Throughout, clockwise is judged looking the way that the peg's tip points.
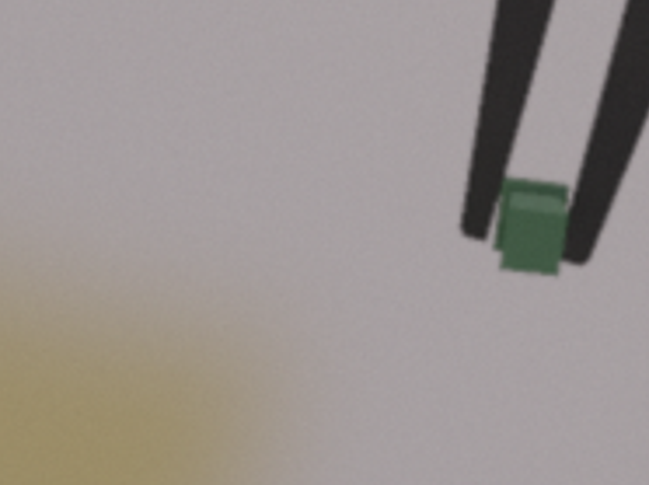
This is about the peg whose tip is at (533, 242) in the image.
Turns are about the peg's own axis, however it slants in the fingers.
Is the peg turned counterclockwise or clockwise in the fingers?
Clockwise
